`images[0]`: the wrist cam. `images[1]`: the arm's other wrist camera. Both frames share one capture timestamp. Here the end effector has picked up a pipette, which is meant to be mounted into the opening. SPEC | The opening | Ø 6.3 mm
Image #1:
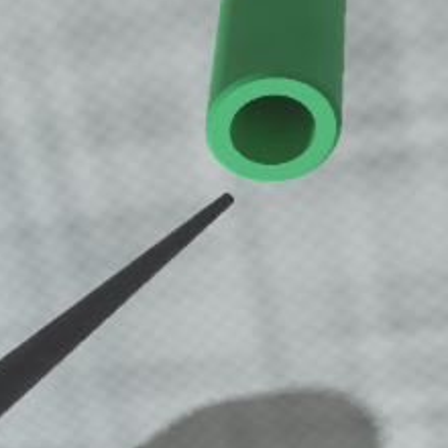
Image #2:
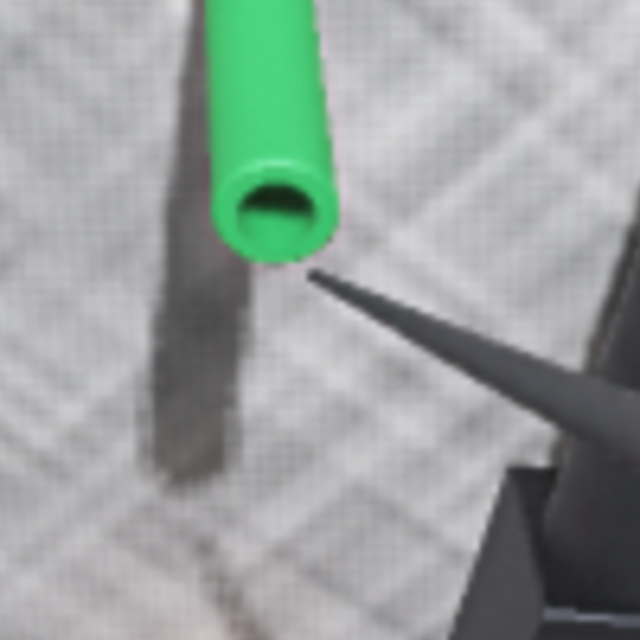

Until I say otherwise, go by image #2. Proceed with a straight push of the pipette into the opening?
No. Tilt the pipette's rear end 25 deg left and 19 deg away from the camera, pivoting on its tip. Shift the pipette 2.4 mm left and 1.3 mm away from the camera. Then slide it straight in.
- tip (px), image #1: (228, 198)
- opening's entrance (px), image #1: (272, 130)
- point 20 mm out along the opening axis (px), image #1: (260, 273)
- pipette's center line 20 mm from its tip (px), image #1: (62, 335)
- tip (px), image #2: (313, 275)
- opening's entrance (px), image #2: (276, 215)
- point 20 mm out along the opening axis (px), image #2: (290, 373)
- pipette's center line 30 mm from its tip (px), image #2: (527, 380)
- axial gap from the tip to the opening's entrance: 10.2 mm
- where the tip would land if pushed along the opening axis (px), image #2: (305, 199)
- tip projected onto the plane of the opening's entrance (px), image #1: (235, 129)
